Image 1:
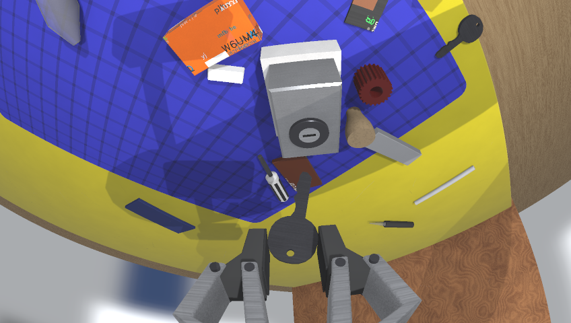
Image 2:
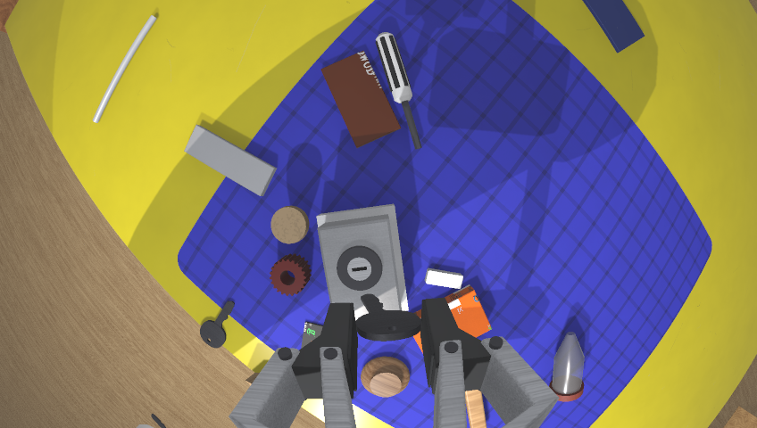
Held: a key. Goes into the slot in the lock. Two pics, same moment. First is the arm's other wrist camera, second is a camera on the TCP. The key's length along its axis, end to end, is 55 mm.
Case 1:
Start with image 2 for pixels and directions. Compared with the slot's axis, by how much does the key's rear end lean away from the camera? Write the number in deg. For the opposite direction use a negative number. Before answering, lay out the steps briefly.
Leading end at (368, 295)
50 mm back along its center line: (393, 331)
If it were straight, that would be at (364, 338)
The difference has a component of 8.8 px toward the camera
At about 2.35 px/mm, that's 8.8 / 2.35 = 3.7 mm
Its rear end leans asin(3.7 / 50) = 4° that way, so its leading end points away from the camera
So: -4

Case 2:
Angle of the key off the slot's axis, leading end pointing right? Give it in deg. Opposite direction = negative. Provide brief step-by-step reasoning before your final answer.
Leading end at (368, 295)
50 mm back along its center line: (393, 331)
If it were straight, that would be at (364, 338)
The difference has a component of 28.1 px right
At about 2.66 px/mm, that's 28.1 / 2.66 = 10.6 mm
Its rear end leans asin(10.6 / 50) = 12° that way, so its leading end points left
So: -12

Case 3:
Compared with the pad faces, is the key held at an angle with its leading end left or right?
Left

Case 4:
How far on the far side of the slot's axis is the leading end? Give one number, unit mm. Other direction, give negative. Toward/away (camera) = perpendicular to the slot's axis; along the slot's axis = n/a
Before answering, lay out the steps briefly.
Image 2: leading end at (368, 295), slot at (359, 269)
Image 1: leading end at (304, 172), slot at (309, 135)
Let g be the gap along the axis, d the offset away from image 2's camera, and s the offset to the right in image 2
s ≈ 7.2 mm
In image 2 it looks 12.4 mm out along the axis: 0.26 g + 0.96 d - 0.06 s = 12.4
In image 1 it looks 21.7 mm out along the axis: 0.73 g - 0.64 d - 0.23 s = 21.7
Solving: g = 35.3 mm, d = 3.8 mm
So: +3.8

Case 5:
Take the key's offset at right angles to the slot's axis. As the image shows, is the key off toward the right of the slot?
Yes
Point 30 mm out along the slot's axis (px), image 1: (313, 170)
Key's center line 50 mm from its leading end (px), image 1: (290, 253)
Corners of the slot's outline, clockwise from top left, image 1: (302, 135), (315, 133), (315, 135), (302, 137)
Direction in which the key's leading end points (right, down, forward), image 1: [0.16, -0.79, 0.59]
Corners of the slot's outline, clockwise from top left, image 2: (351, 268), (366, 266), (367, 269), (352, 271)
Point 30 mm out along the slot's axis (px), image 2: (356, 283)
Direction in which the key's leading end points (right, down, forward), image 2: [-0.26, -0.02, 0.97]
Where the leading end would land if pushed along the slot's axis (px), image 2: (369, 277)
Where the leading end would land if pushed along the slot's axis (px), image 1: (300, 130)

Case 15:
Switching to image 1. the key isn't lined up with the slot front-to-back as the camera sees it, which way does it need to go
back, away from the camera

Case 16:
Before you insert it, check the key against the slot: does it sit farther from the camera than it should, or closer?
Closer
